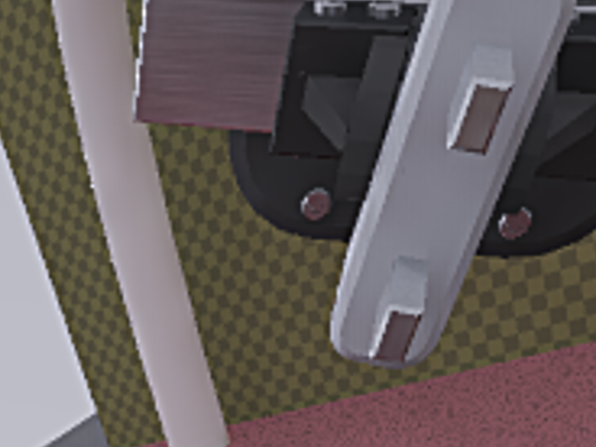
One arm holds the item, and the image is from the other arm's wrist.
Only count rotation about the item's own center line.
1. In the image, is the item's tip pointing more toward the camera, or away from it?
toward

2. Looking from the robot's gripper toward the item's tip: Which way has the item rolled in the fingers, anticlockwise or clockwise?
anticlockwise
